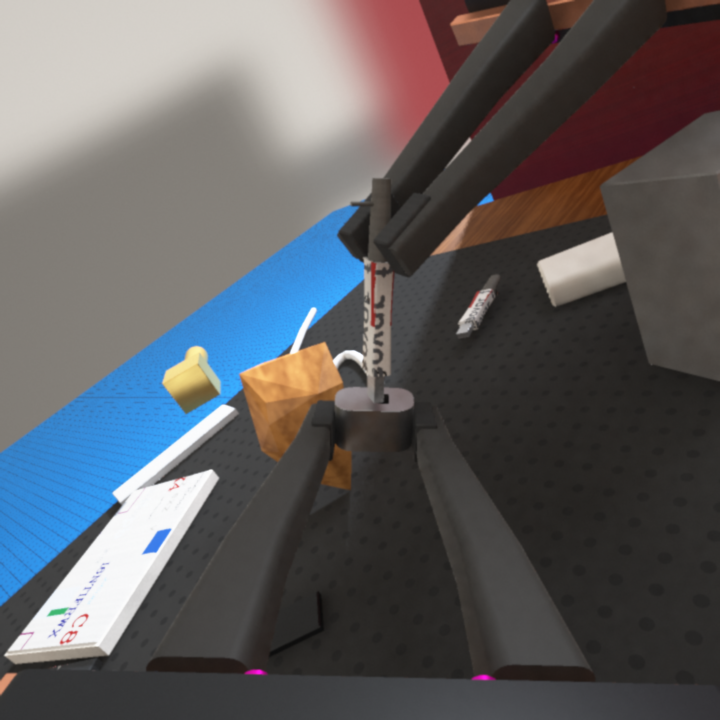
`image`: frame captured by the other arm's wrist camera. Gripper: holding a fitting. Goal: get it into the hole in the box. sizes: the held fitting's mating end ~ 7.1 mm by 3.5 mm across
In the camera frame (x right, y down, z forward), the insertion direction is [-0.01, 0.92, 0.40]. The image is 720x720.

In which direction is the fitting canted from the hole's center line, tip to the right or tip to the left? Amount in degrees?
left, 0.6°
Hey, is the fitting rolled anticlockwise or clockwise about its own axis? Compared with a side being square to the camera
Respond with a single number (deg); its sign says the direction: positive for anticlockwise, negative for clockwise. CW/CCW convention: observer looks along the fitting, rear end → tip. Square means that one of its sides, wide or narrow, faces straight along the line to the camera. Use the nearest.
20.6
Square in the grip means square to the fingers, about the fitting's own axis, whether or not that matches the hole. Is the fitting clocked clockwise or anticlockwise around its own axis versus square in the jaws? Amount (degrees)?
clockwise, 17.1°
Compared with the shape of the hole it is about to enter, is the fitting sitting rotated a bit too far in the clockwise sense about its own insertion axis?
No
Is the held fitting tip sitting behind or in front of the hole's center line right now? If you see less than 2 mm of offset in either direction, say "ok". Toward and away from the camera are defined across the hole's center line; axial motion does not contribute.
in front
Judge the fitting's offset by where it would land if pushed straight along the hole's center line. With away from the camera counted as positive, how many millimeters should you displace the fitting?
3.6 mm
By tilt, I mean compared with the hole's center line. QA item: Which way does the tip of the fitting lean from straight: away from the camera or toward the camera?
The tip leans 2.0° toward the camera.
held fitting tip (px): [375, 398]
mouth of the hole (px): [383, 398]
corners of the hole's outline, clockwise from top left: [378, 393], [388, 394], [389, 403], [378, 403]
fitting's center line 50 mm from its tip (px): [379, 249]
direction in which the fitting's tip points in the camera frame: [-0.02, 0.93, 0.37]
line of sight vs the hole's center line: 62.8°
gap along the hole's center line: 1.8 mm
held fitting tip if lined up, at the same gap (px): [383, 394]
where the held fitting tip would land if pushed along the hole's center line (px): [375, 403]
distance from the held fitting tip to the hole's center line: 4.5 mm
